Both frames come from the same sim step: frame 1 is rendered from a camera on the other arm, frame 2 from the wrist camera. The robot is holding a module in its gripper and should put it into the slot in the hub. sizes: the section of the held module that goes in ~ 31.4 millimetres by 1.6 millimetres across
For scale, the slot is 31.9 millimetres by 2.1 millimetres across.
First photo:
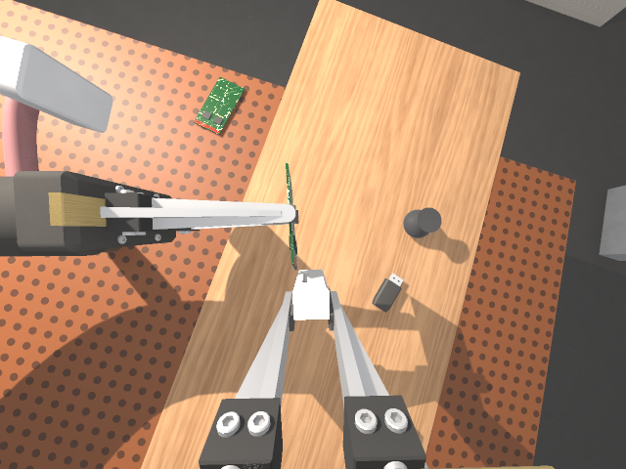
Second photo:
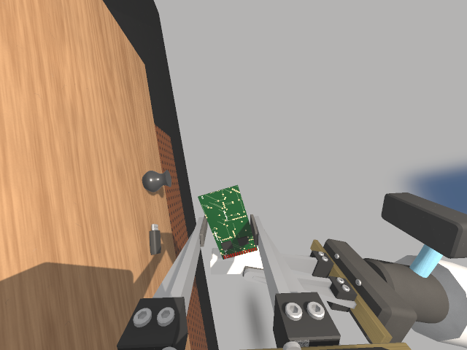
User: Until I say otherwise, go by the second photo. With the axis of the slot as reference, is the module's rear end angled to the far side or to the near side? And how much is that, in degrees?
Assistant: near side, 5 deg

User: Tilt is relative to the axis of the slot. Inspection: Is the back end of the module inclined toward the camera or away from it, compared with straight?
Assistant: The back end is inclined 5° toward the camera.

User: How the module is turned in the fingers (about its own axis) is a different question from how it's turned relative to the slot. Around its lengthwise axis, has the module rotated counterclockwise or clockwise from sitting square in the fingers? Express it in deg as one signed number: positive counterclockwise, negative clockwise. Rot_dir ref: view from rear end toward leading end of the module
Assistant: 1

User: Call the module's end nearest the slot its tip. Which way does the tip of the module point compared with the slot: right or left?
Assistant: Right

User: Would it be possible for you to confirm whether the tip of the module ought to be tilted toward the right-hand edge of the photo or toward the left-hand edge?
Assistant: It ought to be tilted toward the left-hand edge.

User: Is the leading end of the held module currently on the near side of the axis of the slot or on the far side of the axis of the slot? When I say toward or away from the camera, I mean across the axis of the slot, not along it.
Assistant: near side
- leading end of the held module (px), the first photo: (294, 267)
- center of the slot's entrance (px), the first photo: (305, 276)
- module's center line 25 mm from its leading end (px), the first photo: (292, 228)
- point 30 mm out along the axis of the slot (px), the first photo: (304, 227)
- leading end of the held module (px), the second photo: (240, 254)
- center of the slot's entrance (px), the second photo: (243, 254)
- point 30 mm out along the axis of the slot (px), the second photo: (243, 225)
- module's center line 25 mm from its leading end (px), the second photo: (232, 231)
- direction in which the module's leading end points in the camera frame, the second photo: [0.28, 0.90, 0.34]
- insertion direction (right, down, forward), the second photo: [0.01, 0.96, 0.28]
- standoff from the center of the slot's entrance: 5.7 mm
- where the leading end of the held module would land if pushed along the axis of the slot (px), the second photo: (240, 259)
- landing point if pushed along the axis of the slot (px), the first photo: (294, 276)

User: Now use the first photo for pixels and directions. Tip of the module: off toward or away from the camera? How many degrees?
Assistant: Toward, 16°
